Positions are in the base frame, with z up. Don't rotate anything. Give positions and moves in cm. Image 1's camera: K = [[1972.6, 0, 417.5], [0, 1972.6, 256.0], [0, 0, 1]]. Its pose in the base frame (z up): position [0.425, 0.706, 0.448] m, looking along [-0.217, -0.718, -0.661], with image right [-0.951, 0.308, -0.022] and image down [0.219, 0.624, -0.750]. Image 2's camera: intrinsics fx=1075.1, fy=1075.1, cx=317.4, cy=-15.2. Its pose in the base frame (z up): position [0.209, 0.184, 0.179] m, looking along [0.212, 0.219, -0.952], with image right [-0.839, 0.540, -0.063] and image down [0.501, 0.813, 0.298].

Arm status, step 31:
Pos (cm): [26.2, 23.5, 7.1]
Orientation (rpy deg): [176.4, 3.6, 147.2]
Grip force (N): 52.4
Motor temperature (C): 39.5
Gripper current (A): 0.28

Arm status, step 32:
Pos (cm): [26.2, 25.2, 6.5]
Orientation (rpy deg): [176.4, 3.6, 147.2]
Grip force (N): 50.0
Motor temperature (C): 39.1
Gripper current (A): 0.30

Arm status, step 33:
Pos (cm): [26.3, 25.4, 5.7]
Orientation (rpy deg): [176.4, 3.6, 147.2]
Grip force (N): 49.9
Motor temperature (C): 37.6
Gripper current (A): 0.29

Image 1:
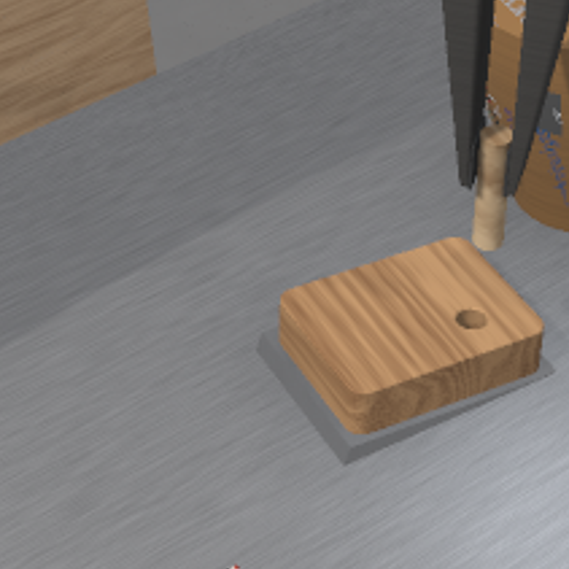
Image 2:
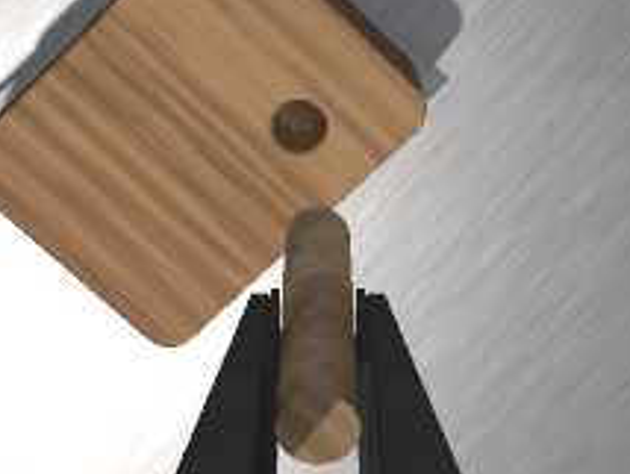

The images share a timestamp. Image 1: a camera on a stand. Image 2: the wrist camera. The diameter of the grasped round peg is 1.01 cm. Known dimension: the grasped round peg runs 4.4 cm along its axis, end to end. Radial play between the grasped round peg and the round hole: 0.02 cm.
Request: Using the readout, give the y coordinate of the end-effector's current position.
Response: 25.4 cm

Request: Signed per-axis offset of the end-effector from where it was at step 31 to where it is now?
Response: [0.1, 1.9, -1.4]

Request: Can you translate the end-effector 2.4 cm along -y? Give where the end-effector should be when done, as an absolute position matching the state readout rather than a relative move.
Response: [26.3, 23.0, 5.7]
